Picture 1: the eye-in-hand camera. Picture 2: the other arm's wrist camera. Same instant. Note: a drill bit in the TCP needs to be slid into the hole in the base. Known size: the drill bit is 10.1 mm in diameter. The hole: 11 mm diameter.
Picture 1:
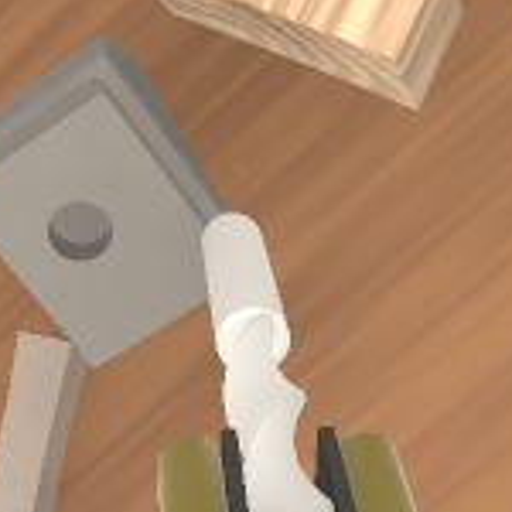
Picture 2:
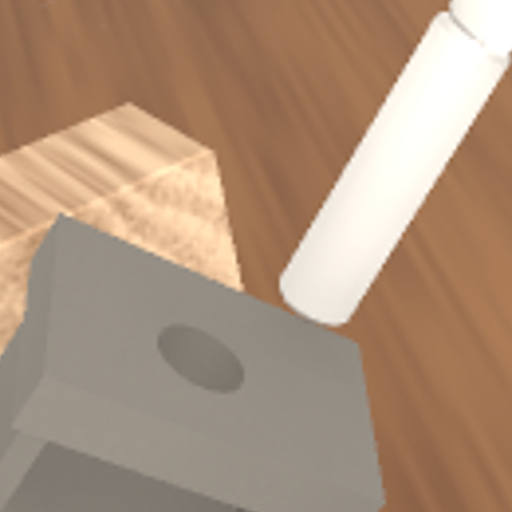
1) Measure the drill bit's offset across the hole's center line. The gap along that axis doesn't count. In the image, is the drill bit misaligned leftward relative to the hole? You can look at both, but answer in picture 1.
No

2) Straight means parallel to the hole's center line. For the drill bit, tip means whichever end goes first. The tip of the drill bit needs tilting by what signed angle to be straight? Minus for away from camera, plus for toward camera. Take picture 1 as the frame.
+4°

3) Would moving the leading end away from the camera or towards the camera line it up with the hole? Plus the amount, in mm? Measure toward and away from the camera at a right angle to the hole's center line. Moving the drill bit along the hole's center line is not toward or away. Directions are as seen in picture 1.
3 mm towards
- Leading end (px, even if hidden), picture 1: (231, 239)
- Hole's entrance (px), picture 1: (80, 231)
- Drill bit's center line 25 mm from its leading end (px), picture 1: (243, 295)
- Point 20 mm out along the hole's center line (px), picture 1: (76, 282)
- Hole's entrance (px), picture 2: (201, 358)
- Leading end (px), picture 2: (311, 304)
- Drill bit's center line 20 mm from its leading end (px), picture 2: (385, 183)
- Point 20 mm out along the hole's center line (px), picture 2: (291, 229)
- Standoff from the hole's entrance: 1 mm
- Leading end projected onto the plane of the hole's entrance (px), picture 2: (307, 309)
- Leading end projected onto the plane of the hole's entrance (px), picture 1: (231, 237)
